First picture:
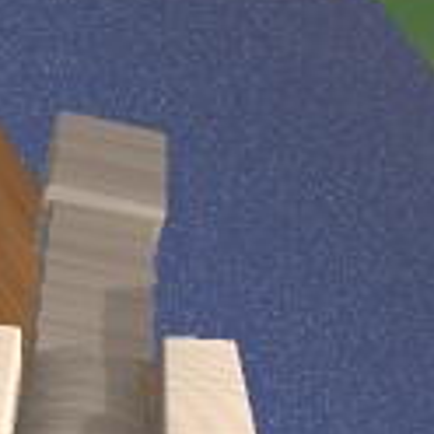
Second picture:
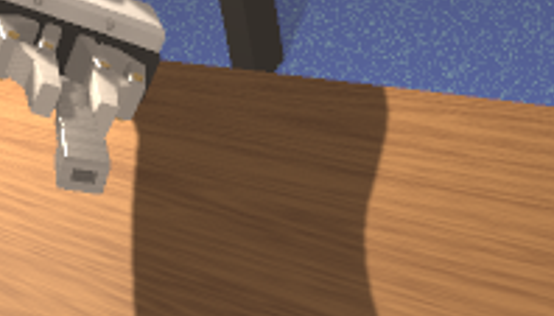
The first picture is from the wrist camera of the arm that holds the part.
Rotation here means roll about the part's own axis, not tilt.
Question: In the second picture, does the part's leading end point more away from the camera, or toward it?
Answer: Toward
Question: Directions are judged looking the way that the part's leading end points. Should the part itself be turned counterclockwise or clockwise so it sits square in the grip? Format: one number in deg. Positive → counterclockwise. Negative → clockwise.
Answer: 10
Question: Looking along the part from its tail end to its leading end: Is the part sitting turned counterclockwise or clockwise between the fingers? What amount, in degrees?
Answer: 10° clockwise
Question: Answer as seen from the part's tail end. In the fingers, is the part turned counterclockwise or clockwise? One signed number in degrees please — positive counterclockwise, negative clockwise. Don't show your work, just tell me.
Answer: -10
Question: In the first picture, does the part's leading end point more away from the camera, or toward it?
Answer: Away
